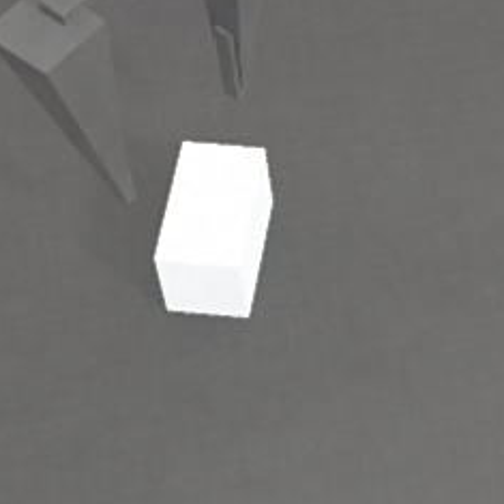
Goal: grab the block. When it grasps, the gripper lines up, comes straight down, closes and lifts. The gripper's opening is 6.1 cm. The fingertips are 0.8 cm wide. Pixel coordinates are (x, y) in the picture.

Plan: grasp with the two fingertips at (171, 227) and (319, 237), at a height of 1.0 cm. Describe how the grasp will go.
It's held firmly, and lifts cleanly.
